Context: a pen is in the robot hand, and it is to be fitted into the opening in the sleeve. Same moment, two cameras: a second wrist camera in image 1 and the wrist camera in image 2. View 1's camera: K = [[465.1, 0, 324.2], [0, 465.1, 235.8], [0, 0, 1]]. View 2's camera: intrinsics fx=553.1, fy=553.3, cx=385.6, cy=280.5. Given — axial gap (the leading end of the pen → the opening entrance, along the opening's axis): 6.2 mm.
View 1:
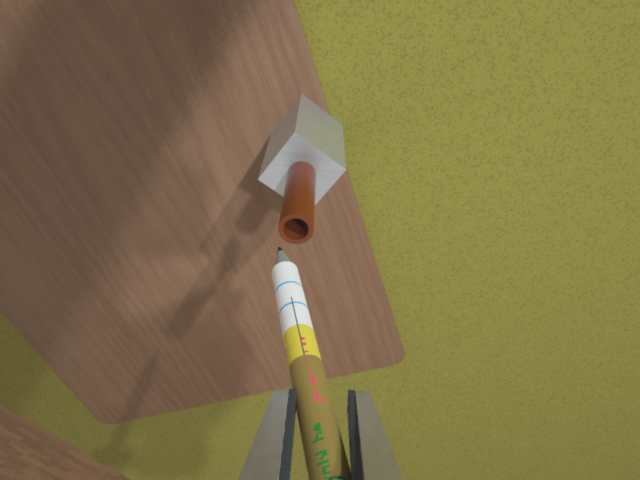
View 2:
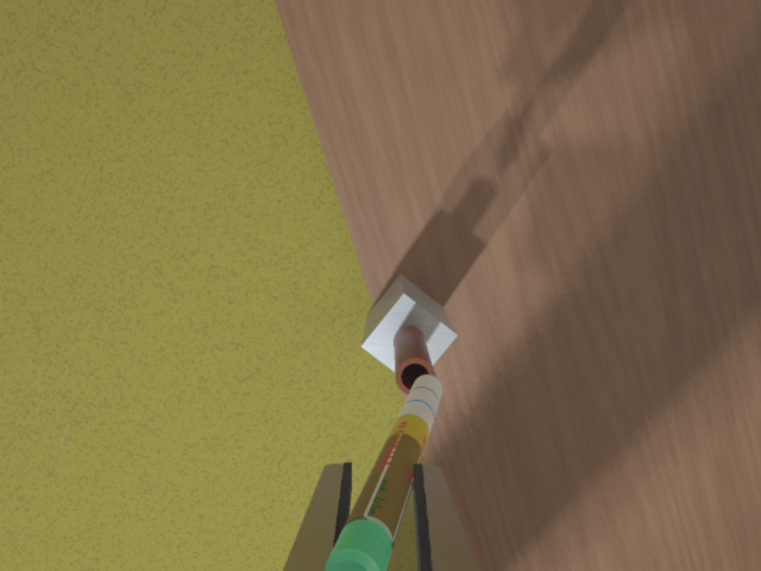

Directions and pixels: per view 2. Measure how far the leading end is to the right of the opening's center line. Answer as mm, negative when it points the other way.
5.6

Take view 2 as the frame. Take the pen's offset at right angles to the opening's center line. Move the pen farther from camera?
Yes

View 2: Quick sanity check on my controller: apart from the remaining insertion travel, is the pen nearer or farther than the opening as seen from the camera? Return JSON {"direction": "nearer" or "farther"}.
{"direction": "nearer"}

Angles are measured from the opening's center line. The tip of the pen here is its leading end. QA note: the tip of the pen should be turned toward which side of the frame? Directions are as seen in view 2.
Left

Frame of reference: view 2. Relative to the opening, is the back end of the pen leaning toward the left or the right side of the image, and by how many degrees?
Toward the left side, 12 degrees
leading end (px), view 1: [279, 247]
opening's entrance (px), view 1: [295, 229]
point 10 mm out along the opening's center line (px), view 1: [294, 246]
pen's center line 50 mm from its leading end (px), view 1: [305, 366]
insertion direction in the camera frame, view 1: [0.00, -0.54, 0.84]
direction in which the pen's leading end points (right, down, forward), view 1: [-0.20, -0.52, 0.83]
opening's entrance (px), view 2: [415, 377]
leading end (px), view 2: [434, 373]
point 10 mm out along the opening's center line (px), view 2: [416, 388]
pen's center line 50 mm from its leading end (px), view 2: [402, 451]
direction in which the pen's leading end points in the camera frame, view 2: [0.21, -0.14, 0.97]
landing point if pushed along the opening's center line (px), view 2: [432, 367]
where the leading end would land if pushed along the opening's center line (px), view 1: [281, 237]

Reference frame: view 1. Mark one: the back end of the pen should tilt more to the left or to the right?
left

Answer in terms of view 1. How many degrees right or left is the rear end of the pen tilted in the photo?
12° right.
